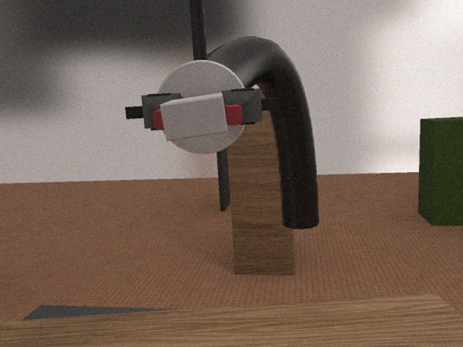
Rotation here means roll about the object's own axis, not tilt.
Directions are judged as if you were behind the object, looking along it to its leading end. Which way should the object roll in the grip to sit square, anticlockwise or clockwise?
anticlockwise

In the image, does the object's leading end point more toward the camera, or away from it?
toward

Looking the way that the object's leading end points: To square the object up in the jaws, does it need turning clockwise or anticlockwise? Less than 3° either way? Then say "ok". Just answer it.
anticlockwise

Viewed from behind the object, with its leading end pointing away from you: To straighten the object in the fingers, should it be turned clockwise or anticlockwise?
anticlockwise

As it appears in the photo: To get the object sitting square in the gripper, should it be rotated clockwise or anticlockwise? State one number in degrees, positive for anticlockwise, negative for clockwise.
-5
